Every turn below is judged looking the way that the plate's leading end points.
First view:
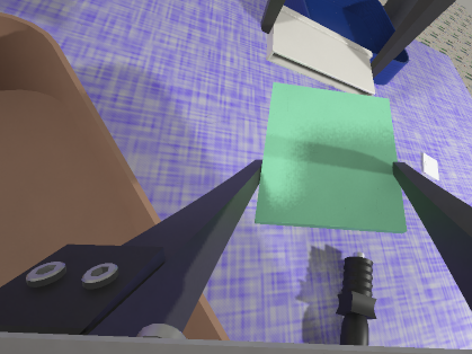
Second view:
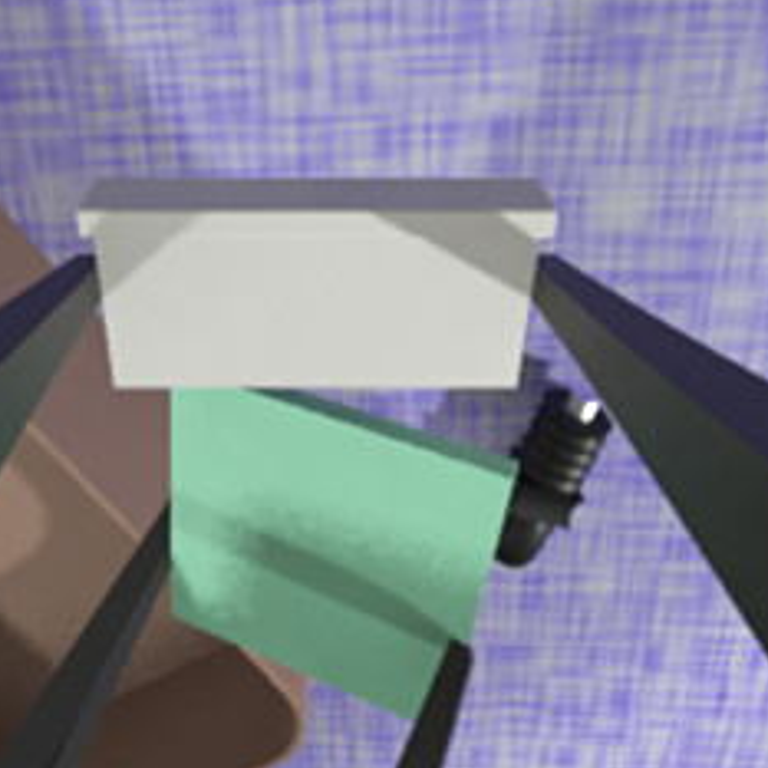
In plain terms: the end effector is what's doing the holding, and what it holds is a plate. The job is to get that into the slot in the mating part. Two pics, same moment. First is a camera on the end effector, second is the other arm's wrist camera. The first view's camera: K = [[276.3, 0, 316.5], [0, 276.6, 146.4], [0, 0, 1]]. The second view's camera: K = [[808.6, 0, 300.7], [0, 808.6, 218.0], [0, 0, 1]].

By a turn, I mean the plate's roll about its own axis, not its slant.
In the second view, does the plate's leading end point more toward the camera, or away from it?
Toward
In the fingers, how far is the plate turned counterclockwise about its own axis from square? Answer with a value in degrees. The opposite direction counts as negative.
-11
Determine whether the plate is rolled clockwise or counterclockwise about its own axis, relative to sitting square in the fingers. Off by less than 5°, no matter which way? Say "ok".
Clockwise
